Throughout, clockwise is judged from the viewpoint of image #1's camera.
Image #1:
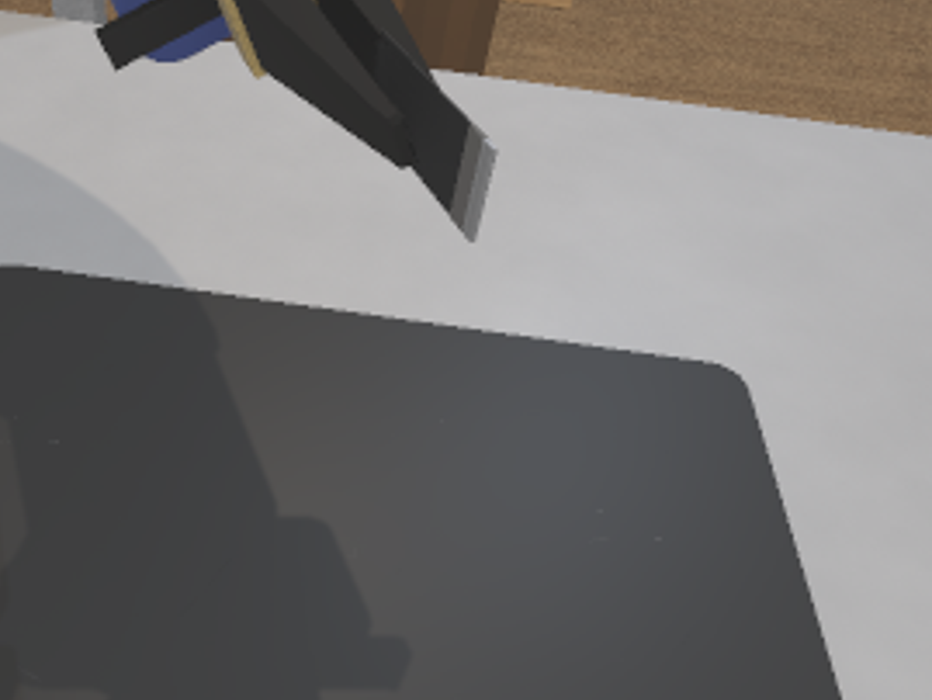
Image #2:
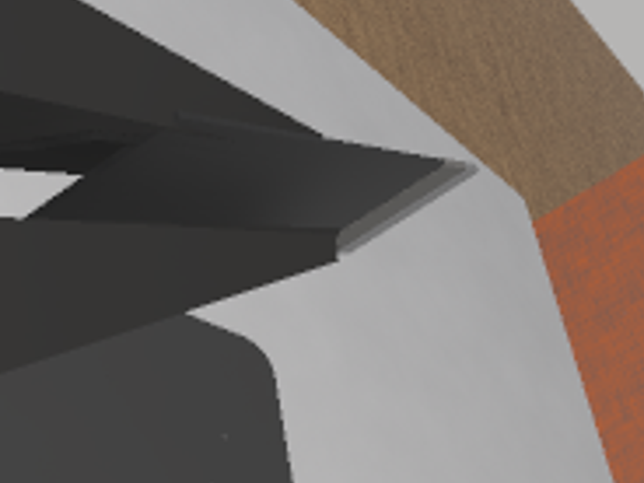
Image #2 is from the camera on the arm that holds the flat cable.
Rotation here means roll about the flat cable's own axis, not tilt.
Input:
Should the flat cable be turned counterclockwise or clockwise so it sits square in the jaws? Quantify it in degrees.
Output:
Counterclockwise, 23°
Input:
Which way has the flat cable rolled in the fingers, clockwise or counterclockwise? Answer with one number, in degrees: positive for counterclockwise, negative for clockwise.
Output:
-23
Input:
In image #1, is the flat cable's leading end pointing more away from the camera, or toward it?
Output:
Toward
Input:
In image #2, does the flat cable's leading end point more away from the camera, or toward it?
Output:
Away
